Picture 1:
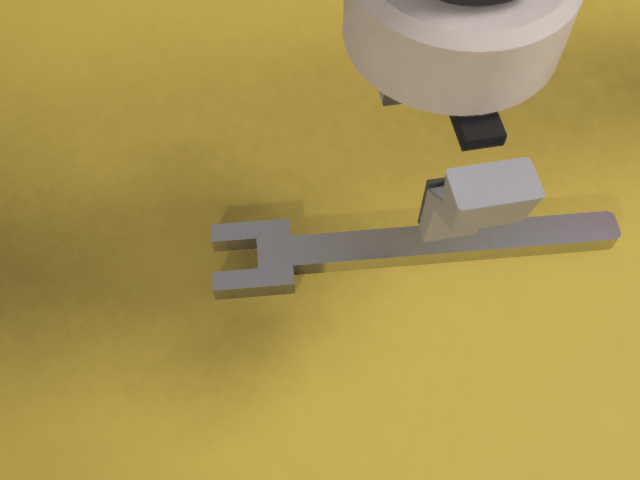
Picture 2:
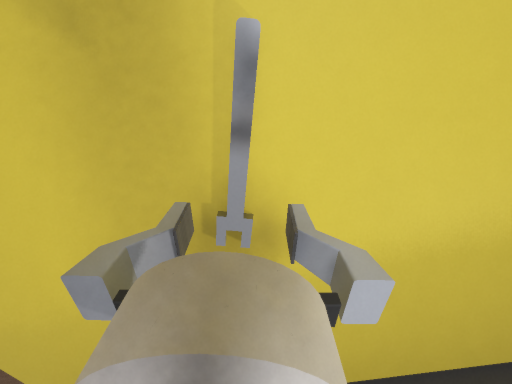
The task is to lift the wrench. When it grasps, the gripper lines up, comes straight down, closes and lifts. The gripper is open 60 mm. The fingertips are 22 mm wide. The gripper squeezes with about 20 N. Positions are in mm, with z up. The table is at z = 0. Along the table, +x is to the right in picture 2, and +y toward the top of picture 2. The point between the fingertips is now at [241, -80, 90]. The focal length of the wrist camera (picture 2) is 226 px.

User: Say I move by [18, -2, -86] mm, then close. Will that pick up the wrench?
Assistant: No

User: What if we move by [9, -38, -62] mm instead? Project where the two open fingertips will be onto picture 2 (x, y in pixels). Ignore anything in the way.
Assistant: [223, 212] and [286, 213]

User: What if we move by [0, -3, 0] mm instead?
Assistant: [193, 221] and [286, 222]
